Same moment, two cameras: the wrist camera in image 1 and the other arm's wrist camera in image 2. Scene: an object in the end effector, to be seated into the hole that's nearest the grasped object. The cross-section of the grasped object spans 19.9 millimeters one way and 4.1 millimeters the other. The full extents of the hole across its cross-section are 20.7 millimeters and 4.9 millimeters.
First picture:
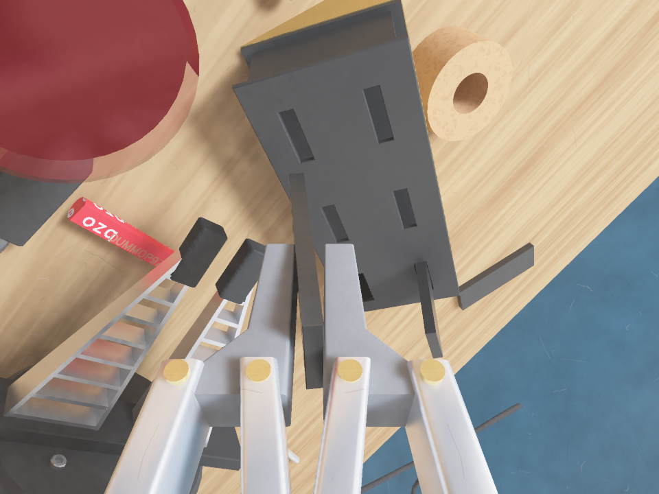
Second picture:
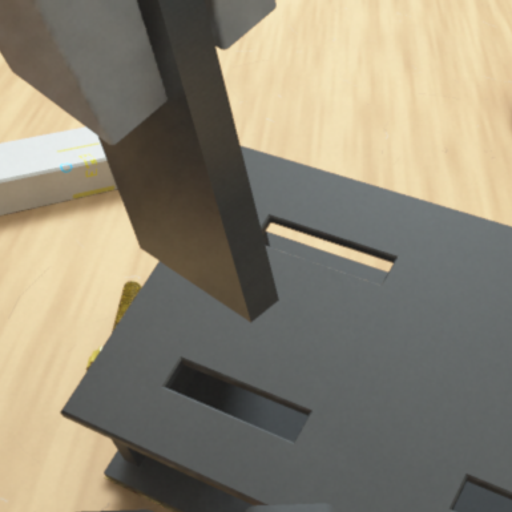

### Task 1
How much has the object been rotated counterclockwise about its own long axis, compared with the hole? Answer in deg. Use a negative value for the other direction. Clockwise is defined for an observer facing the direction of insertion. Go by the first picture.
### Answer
-17.3
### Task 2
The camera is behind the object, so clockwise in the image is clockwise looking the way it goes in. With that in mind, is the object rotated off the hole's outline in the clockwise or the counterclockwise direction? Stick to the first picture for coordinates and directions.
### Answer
It's rotated off in the clockwise direction.
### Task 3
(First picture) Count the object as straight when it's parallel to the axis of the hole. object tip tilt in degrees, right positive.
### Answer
-5.1
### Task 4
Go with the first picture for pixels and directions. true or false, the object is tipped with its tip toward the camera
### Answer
false
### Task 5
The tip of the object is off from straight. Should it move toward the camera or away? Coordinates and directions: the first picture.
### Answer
toward
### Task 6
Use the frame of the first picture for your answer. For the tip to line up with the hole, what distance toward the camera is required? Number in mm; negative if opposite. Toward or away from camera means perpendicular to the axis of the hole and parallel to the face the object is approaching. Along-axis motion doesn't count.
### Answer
0.7
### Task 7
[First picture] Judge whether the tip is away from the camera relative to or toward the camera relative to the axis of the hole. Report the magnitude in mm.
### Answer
Away, 0.7 mm
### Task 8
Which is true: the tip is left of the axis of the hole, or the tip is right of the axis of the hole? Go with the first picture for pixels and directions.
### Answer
Right
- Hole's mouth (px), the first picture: (296, 137)
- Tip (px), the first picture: (298, 203)
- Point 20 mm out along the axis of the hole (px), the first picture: (294, 178)
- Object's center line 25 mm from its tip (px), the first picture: (303, 258)
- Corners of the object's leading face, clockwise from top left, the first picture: (288, 173), (303, 172), (306, 230), (292, 231)
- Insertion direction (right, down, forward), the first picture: [0.00, -0.75, 0.66]
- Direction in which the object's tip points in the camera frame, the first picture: [-0.11, -0.62, 0.78]
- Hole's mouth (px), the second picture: (235, 398)
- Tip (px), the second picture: (206, 274)
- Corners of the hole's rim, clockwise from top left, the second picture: (181, 358), (310, 411), (293, 441), (163, 386)
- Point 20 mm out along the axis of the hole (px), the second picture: (207, 322)
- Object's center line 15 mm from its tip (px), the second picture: (172, 167)
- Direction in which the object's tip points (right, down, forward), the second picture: [0.24, 0.62, 0.74]
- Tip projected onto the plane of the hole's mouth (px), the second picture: (247, 394)
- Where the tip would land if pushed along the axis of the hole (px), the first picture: (301, 139)
